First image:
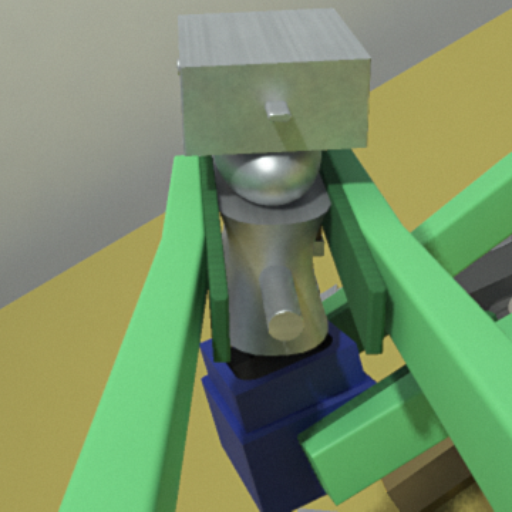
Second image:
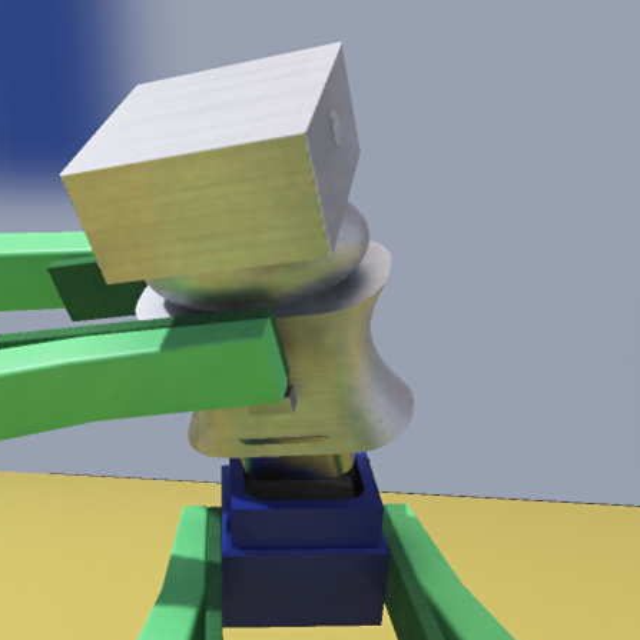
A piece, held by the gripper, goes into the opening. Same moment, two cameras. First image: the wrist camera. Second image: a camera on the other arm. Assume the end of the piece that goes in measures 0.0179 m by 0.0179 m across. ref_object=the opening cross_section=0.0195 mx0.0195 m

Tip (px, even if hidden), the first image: x=266, y=317
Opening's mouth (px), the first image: x=272, y=343
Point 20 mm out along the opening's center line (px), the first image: x=244, y=246
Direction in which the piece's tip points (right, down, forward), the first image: [0.04, 0.94, 0.35]
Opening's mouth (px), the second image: x=300, y=467
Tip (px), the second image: x=305, y=443
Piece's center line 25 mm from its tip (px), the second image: x=269, y=318
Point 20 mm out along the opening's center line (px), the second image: x=306, y=359
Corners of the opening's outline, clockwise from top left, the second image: x=241, y=439, x=349, y=438, x=368, y=500, x=244, y=501
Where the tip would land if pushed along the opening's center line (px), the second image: x=303, y=469
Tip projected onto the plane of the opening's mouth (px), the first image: x=274, y=341
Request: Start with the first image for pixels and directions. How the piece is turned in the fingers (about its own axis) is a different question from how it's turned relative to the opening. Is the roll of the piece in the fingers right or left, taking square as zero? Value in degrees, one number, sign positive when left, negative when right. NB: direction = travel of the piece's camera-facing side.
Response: 0.0
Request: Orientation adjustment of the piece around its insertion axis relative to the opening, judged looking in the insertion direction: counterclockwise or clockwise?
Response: counterclockwise
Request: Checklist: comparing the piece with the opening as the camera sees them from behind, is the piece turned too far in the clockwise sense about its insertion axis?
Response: Yes
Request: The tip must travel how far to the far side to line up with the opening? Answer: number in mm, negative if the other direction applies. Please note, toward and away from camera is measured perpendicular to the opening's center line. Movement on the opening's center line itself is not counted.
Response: -1
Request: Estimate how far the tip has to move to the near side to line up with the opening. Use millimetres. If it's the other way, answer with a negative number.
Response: 1
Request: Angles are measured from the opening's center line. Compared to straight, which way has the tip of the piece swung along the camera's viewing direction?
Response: Away from the camera
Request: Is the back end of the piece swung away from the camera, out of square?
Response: No
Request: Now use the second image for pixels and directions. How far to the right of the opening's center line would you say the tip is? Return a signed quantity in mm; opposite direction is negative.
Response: 1
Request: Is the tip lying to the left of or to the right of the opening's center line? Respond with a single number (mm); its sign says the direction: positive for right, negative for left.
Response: 1
